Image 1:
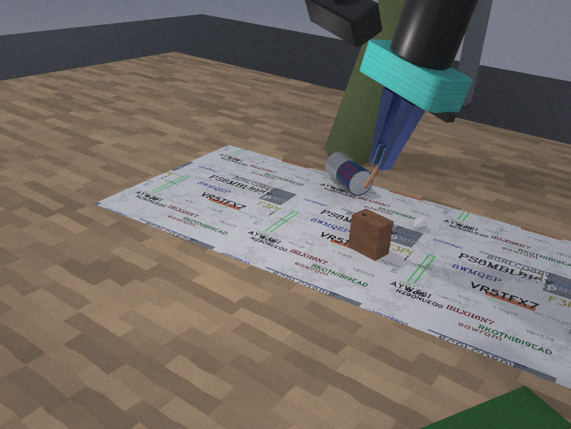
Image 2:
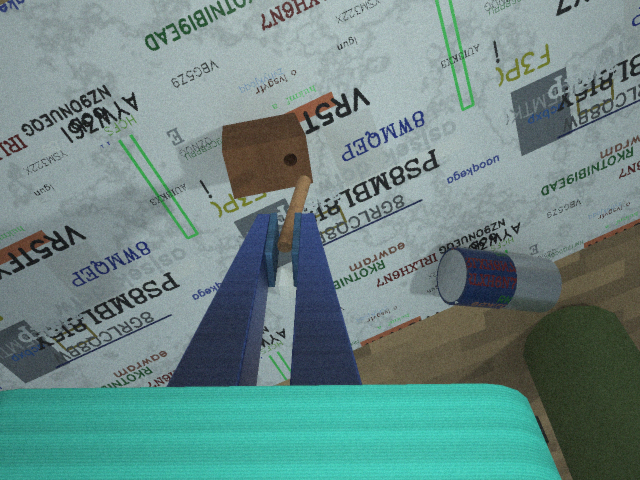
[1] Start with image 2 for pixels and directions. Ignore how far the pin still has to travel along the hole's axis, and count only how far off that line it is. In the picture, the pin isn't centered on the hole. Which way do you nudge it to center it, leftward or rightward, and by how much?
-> Leftward, 2 mm
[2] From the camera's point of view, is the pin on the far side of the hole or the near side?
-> The near side
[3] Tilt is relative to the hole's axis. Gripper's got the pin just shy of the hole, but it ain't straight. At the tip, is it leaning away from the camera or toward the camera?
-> Toward
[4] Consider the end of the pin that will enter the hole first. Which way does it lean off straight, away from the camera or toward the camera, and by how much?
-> Toward the camera, 9°
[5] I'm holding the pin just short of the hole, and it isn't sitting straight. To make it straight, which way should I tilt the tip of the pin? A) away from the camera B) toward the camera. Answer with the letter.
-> A
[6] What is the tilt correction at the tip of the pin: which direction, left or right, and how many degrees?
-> Left, 23°
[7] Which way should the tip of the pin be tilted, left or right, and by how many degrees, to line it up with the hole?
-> Left, 23 degrees
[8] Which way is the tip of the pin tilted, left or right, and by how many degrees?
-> Right, 23 degrees
